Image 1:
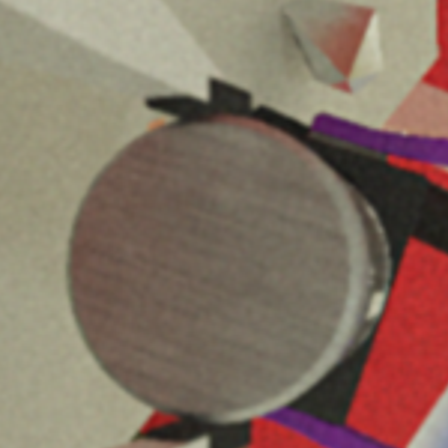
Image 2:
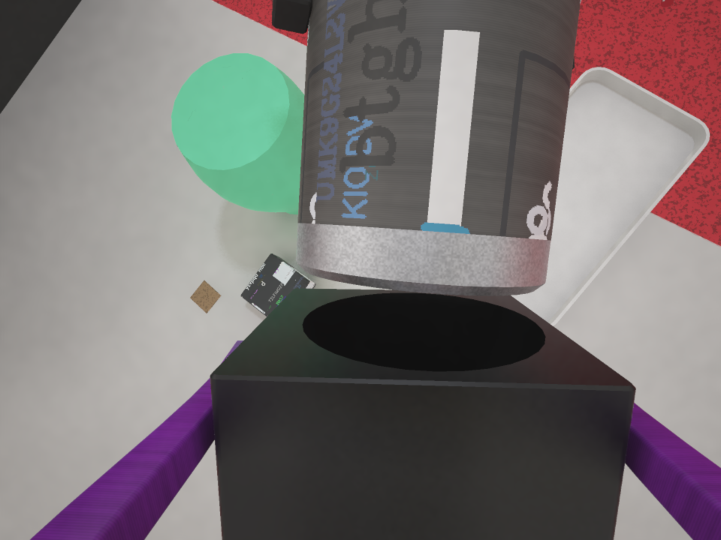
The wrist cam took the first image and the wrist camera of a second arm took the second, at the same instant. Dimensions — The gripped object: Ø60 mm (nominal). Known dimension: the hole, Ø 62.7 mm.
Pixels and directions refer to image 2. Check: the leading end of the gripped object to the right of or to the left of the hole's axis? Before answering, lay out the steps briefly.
Leading end at (414, 275), hole at (418, 320)
Gap along the axis ≈ 13.4 mm
Pushed straight in, it lands at (413, 325)
Its miss has a component of 5.0 px to the left
Scale that way ≈ 3.79 px/mm
Offset = 5.0 / 3.79 = 1.3 mm
Final answer: Left
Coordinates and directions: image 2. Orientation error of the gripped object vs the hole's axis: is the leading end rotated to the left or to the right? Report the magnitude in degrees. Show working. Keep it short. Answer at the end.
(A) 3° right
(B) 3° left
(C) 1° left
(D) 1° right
Leading end at (414, 275)
50 mm back along its center line: (432, 70)
If it were straight, that would be at (421, 63)
The difference has a component of 11.6 px to the right
At about 4.31 px/mm, that's 11.6 / 4.31 = 2.7 mm
Its back end leans asin(2.7 / 50) = 3° that way, so its leading end points to the left
Final answer: B
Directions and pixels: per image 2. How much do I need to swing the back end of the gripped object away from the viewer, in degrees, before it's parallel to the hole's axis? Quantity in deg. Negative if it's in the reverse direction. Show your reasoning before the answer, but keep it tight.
Leading end at (414, 275)
50 mm back along its center line: (432, 70)
If it were straight, that would be at (421, 63)
The difference has a component of 6.4 px away from the viewer
At about 1.47 px/mm, that's 6.4 / 1.47 = 4.4 mm
Its back end leans asin(4.4 / 50) = 5° that way, so its leading end points toward the viewer
Final answer: -5
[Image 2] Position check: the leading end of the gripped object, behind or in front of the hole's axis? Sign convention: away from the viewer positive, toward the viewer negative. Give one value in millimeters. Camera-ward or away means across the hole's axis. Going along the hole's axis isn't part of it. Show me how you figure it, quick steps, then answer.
Leading end at (414, 275), hole at (418, 320)
Gap along the axis ≈ 13.4 mm
Pushed straight in, it lands at (413, 325)
Its miss has a component of 5.8 px toward the viewer
Scale that way ≈ 1.18 px/mm
Offset = 5.8 / 1.18 = 4.9 mm
Final answer: -4.9
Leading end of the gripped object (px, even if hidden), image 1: (282, 268)
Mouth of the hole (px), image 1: (275, 253)
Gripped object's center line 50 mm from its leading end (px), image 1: (236, 268)
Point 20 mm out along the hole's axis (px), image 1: (264, 258)
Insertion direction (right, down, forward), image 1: [0.16, -0.09, 0.98]
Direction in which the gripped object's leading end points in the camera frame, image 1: [0.22, 0.00, 0.98]
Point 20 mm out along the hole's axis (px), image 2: (420, 247)
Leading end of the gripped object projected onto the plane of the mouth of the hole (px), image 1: (288, 264)
